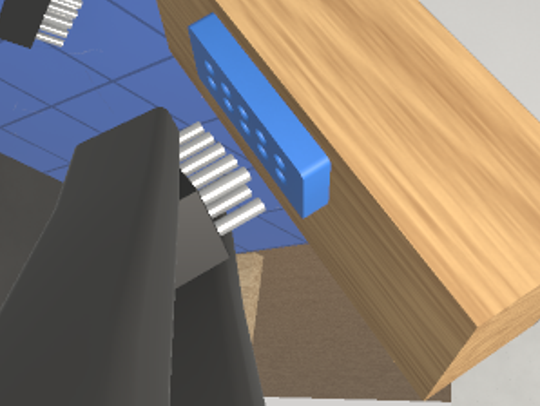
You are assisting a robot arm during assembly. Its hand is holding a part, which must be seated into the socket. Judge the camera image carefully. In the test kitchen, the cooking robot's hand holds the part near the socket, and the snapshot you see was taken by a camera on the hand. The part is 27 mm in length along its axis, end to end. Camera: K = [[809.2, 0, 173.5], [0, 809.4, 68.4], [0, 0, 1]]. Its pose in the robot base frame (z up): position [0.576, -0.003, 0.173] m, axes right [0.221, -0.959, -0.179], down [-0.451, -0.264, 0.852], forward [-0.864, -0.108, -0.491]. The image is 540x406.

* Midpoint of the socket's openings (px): (244, 121)
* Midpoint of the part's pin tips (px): (229, 162)
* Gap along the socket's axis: 11.5 mm
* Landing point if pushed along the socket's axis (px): (271, 137)
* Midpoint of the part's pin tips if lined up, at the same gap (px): (205, 144)
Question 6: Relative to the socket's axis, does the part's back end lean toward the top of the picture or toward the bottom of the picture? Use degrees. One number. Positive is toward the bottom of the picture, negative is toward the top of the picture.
-2
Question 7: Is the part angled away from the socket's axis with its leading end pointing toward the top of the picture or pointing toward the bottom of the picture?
Down
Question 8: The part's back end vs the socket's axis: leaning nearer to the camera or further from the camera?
Further
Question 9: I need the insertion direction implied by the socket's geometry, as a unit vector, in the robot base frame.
[0.27, -0.71, -0.65]
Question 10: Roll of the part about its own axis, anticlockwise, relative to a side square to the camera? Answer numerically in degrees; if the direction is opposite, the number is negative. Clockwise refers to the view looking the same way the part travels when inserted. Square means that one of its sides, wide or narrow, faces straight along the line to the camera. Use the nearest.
-27
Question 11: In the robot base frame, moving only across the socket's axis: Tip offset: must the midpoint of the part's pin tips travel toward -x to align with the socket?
Yes
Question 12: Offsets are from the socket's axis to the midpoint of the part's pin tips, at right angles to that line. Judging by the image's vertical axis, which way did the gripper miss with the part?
Down
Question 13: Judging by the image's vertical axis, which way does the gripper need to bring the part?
Up
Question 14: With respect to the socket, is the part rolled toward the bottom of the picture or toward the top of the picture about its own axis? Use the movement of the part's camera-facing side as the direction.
Up
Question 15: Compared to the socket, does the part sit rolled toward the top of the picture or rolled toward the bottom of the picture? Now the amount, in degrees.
Up, 40 degrees
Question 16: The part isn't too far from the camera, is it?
No, it isn't.
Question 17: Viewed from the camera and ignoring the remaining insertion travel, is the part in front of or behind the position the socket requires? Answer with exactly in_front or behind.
in_front
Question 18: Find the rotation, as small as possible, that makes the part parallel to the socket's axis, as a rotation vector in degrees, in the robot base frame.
[2, 1, 0]
